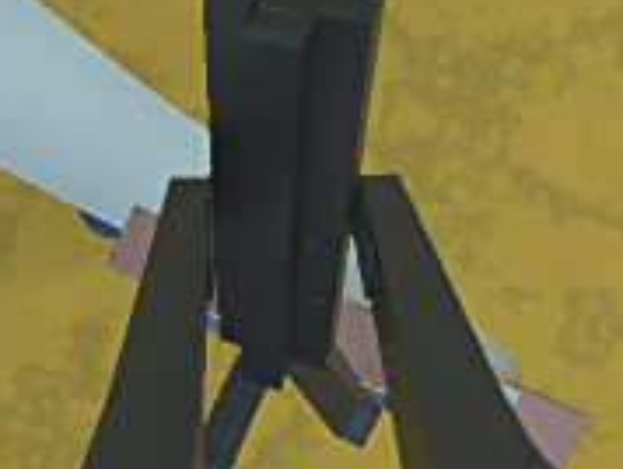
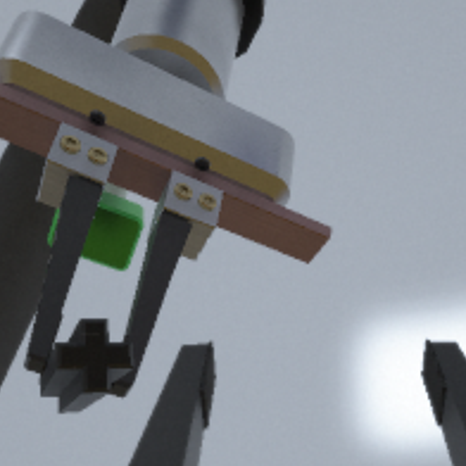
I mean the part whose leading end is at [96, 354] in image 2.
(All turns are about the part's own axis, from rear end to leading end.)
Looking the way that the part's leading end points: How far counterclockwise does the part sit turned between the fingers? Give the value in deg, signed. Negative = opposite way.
-19
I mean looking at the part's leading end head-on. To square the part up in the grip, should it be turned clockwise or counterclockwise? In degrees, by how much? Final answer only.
19° clockwise
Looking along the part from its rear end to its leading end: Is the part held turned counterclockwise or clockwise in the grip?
clockwise
